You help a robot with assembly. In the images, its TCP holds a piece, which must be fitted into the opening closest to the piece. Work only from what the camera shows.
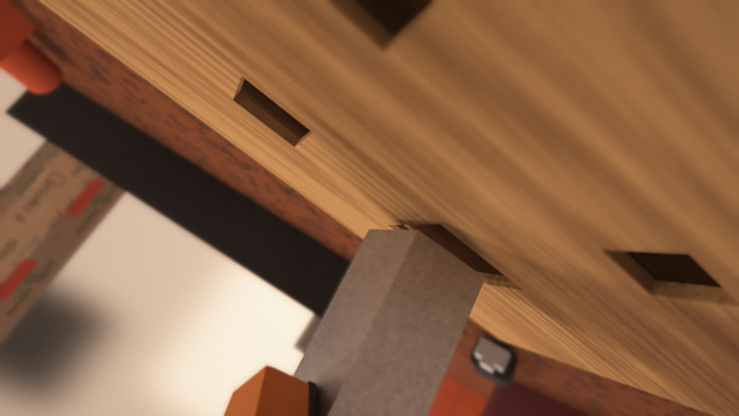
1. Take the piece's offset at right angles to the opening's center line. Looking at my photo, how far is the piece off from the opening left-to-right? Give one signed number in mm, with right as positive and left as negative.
-3.9 mm

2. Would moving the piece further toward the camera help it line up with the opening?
No

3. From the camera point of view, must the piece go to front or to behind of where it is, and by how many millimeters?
To behind, 2.9 mm

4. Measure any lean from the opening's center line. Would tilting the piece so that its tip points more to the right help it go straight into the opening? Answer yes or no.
yes

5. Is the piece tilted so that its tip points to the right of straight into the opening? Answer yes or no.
no

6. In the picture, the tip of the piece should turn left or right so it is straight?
right
